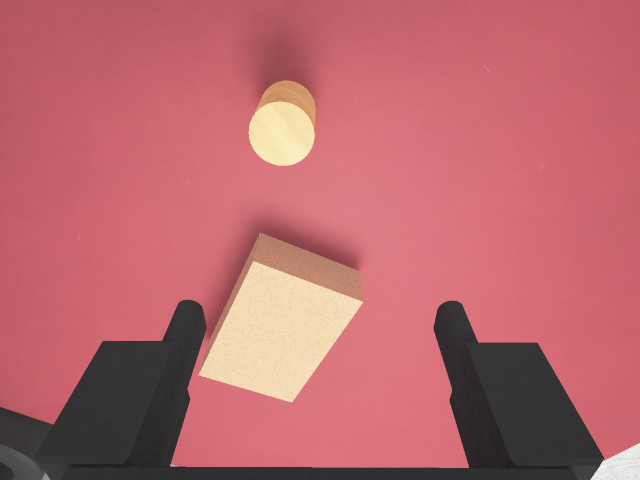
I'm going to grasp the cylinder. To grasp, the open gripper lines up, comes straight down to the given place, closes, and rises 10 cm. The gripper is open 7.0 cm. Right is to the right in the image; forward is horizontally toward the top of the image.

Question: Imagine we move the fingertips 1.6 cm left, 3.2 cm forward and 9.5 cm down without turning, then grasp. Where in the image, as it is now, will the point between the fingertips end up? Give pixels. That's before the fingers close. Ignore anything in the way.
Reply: (285, 117)

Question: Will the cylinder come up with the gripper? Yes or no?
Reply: Yes

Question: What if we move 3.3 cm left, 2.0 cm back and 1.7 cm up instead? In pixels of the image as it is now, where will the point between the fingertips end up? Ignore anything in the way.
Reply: (208, 404)

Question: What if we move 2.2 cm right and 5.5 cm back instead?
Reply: (379, 422)

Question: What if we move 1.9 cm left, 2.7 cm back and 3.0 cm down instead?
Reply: (273, 311)

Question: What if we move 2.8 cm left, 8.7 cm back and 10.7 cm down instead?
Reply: (277, 297)
